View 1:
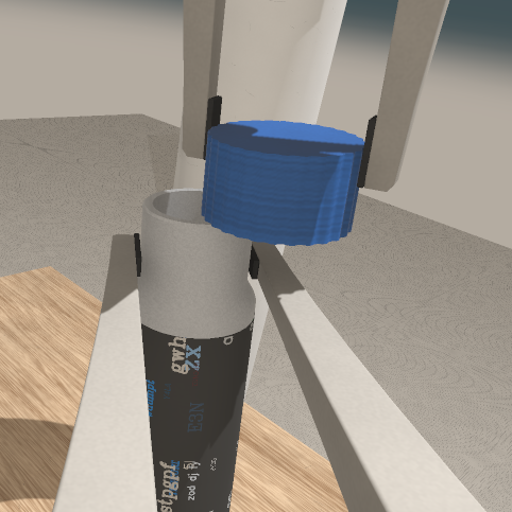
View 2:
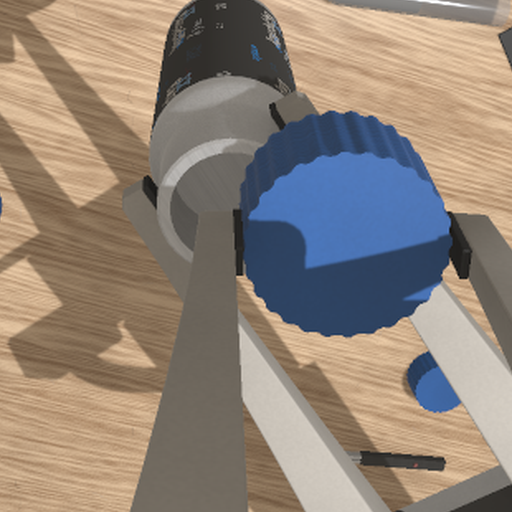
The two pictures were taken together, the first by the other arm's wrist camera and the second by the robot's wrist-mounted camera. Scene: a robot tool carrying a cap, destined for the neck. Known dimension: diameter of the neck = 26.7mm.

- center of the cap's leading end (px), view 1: [274, 217]
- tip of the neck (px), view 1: [198, 205]
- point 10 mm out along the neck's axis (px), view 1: [201, 164]
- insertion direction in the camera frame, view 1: [-0.02, 0.92, 0.38]
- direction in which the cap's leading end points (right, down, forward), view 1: [-0.02, 0.92, 0.38]
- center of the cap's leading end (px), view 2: [333, 199]
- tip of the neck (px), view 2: [231, 209]
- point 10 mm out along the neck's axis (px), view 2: [232, 235]
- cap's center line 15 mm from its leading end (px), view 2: [343, 238]
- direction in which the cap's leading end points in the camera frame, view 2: [0.03, -0.42, 0.91]
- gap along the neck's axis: 0 mm
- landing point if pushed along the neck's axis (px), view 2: [333, 199]
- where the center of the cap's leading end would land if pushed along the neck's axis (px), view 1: [274, 217]
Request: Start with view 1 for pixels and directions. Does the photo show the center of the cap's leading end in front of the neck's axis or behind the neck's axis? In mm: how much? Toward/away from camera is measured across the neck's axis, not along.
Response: in front, 4 mm
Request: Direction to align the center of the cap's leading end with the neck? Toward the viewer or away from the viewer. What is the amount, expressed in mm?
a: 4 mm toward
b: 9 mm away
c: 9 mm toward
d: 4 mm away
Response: d
